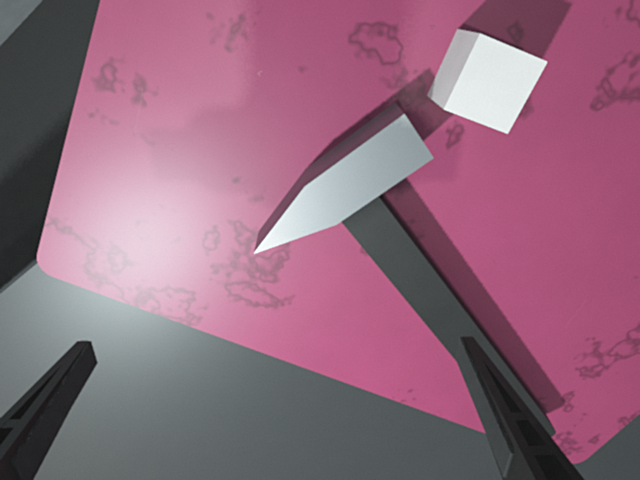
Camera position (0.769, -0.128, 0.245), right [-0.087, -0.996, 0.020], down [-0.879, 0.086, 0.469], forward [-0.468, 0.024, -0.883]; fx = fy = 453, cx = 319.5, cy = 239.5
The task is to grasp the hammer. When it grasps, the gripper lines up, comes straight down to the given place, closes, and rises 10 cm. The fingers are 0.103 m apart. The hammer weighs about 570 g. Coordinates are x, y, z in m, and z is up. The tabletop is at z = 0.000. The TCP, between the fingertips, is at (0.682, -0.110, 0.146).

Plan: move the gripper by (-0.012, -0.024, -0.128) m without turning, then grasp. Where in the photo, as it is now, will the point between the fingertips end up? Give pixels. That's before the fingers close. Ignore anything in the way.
(339, 203)

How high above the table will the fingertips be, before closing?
0.018 m

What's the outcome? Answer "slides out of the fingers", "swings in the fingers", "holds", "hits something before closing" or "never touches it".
slides out of the fingers

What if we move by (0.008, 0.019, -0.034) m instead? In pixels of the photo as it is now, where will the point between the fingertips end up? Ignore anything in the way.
(226, 268)

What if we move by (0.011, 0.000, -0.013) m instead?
(275, 293)
